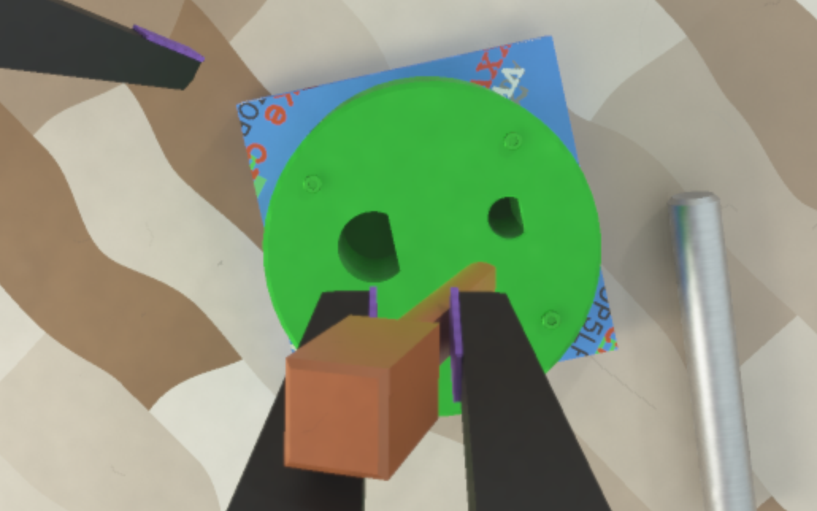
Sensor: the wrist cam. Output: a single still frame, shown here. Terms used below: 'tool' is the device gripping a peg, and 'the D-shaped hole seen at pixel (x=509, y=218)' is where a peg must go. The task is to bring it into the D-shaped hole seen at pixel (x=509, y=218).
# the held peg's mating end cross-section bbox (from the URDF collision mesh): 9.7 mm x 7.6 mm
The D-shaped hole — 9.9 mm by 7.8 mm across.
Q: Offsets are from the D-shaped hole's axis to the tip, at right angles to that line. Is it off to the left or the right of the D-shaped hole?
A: left
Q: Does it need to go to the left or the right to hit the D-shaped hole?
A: right
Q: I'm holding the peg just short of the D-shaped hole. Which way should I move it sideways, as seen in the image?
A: Right.
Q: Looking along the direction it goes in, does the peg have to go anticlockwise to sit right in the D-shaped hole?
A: Yes
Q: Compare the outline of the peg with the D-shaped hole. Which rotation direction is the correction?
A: Counterclockwise
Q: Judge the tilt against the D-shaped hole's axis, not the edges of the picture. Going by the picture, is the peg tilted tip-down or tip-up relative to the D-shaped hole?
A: tip-down
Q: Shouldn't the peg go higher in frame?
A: Yes
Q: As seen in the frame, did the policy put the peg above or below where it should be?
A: Below
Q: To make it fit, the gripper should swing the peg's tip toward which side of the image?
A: Left
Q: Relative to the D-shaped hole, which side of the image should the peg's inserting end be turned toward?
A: Left
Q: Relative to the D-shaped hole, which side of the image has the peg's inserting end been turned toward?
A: Right
